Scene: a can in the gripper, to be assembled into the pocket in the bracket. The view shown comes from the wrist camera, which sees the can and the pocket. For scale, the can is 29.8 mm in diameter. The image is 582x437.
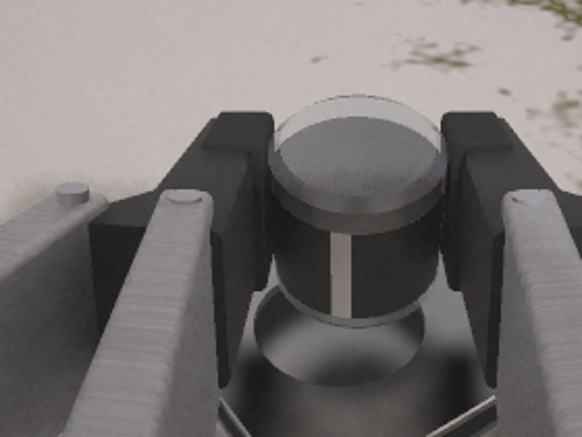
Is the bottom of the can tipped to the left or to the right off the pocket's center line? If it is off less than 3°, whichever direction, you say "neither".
neither

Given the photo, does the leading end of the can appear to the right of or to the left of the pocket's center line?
right

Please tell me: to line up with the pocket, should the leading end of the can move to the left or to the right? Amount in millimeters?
3 mm left

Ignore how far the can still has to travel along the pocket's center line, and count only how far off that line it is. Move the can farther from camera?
No

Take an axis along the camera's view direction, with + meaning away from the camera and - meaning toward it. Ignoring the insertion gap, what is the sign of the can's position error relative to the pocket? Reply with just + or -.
+

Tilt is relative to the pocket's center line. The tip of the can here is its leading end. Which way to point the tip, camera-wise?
Toward the camera.

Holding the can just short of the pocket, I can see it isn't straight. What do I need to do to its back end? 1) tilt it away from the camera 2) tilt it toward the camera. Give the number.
1
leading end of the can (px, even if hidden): (356, 273)
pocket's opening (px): (339, 322)
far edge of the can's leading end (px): (355, 225)
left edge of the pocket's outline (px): (253, 321)
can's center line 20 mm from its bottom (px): (357, 197)
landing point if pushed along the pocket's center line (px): (356, 306)
